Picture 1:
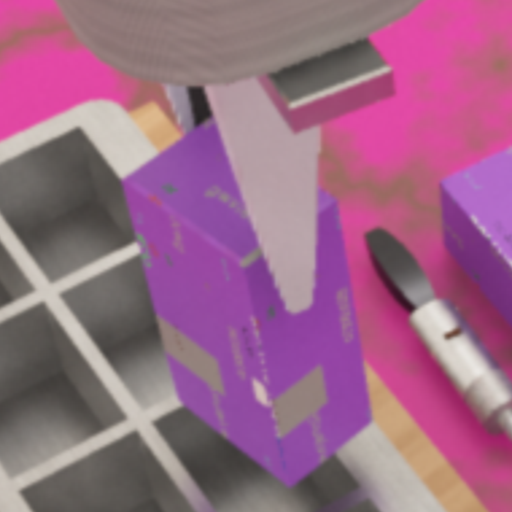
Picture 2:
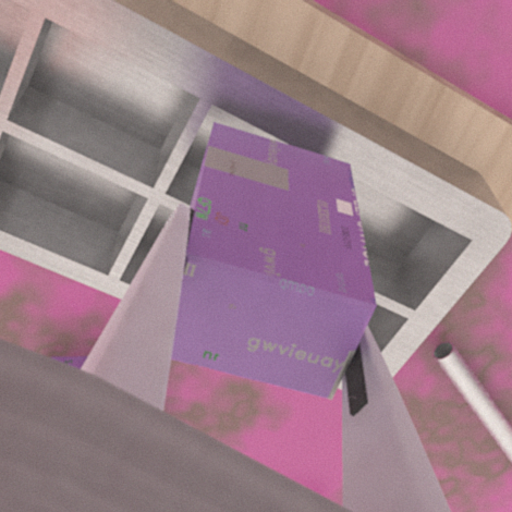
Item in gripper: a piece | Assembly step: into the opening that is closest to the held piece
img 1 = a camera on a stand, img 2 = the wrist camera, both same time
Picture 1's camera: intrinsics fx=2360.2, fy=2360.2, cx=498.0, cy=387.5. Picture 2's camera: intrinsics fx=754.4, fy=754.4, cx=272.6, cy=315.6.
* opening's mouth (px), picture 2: (255, 184)
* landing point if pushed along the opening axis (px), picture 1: (280, 442)
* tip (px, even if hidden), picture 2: (269, 183)

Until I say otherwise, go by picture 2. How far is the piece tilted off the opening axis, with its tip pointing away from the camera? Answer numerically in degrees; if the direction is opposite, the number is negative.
2
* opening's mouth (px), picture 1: (254, 453)
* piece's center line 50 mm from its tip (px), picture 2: (264, 290)

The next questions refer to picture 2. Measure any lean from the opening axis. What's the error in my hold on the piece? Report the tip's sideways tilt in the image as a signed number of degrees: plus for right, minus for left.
3°

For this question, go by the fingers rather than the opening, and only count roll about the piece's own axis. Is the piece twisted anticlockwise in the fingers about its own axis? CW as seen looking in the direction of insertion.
yes

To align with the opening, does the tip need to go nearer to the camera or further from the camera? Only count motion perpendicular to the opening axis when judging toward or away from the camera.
further

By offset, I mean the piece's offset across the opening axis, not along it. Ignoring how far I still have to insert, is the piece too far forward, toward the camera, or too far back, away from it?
It's too far forward.
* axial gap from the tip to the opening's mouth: 10 mm

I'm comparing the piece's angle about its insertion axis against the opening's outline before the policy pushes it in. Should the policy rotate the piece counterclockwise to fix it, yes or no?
No.

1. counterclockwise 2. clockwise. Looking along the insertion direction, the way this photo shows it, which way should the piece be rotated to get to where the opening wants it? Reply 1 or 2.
2
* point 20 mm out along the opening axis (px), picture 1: (243, 394)
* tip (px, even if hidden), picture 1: (275, 413)
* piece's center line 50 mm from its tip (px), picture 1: (239, 241)

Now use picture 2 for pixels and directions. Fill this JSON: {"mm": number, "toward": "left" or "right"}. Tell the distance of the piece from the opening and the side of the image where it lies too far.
{"mm": 4, "toward": "right"}

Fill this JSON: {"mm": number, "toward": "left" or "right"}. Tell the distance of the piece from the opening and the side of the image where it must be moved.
{"mm": 4, "toward": "left"}
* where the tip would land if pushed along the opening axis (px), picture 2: (267, 166)
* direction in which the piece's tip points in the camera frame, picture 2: [0.01, -0.56, 0.83]
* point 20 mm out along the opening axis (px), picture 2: (257, 220)

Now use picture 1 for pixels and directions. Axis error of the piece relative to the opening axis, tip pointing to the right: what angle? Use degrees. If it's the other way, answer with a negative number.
1
